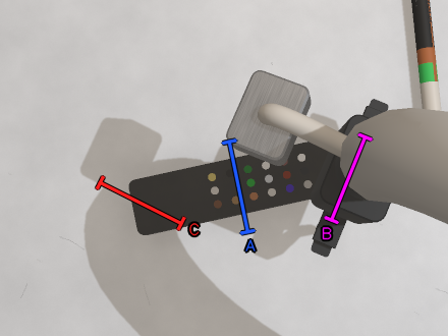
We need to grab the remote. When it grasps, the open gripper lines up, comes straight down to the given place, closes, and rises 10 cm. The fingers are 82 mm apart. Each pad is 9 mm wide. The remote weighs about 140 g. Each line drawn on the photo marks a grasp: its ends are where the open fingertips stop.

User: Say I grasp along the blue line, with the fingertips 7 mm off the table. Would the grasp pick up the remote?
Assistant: Yes
